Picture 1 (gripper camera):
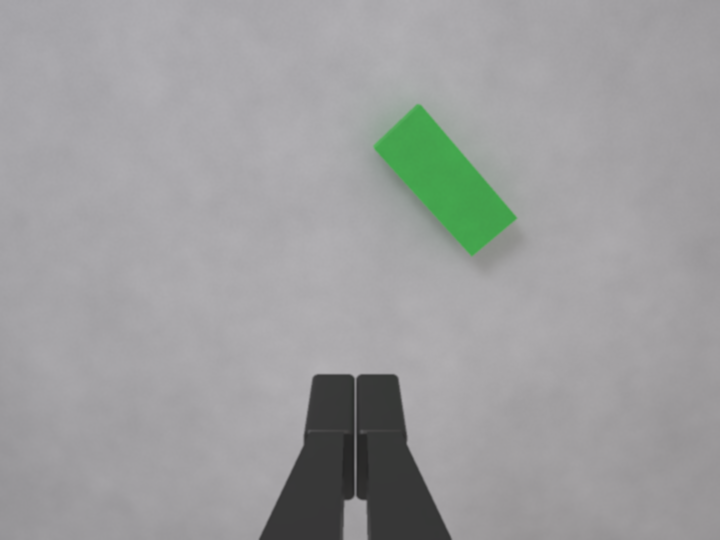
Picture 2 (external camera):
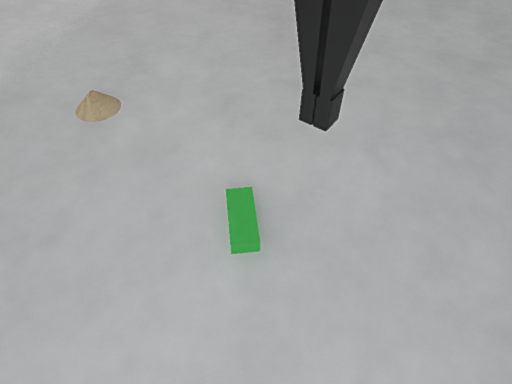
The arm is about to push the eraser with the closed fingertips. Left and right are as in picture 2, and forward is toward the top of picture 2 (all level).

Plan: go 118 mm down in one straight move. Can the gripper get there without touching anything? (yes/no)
no
